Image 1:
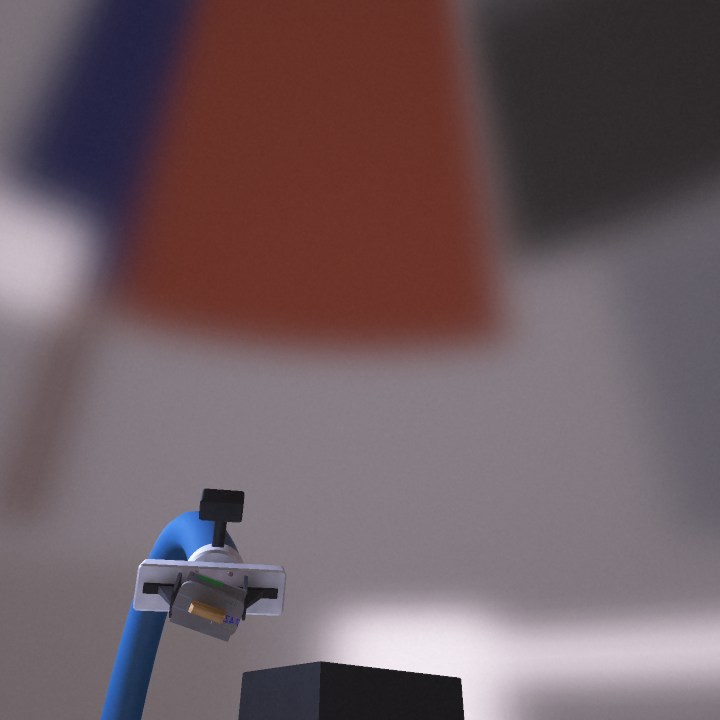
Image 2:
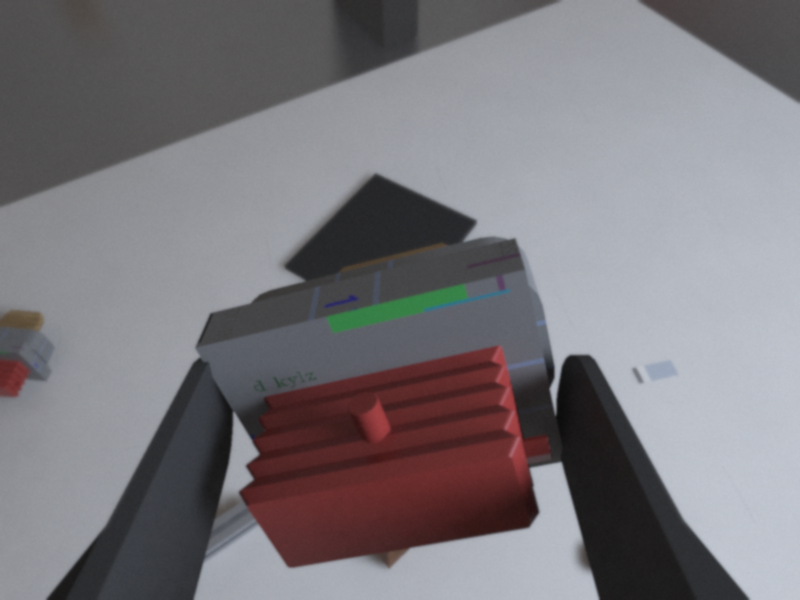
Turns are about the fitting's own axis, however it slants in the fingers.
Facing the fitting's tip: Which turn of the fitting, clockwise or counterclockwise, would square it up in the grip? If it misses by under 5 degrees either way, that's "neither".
Counterclockwise

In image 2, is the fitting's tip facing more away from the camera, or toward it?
Away

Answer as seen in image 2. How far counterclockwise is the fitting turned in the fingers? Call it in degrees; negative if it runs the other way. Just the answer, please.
16

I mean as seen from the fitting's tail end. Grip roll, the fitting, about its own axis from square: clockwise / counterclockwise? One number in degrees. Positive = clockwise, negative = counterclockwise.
-16
